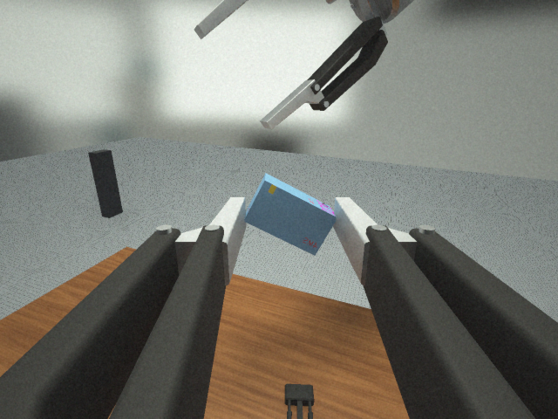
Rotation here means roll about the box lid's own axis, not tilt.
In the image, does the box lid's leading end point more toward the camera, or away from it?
away
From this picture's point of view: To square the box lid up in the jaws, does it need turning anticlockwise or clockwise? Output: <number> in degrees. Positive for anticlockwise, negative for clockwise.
27.8
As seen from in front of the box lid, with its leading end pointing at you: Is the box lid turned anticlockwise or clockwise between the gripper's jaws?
anticlockwise
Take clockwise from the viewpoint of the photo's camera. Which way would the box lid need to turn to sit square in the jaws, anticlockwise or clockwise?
anticlockwise
